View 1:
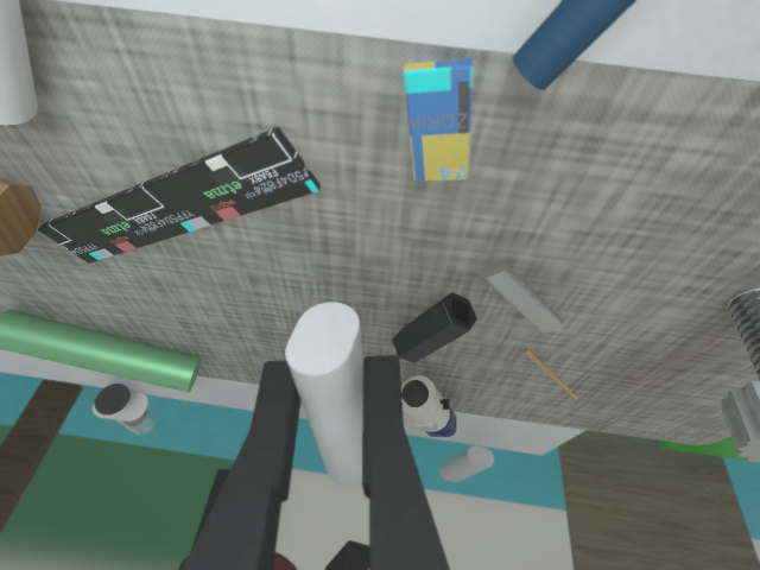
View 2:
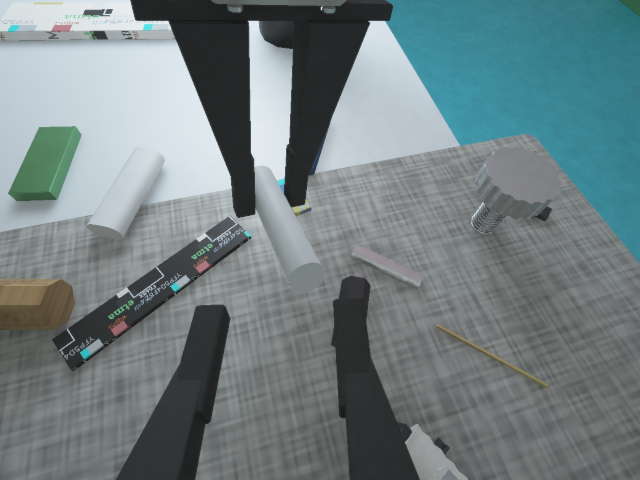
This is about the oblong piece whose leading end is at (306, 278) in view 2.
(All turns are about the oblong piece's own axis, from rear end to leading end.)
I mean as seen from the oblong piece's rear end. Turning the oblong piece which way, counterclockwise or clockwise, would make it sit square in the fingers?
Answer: Counterclockwise

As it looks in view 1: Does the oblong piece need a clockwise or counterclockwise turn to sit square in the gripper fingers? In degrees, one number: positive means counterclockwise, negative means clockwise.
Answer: 15
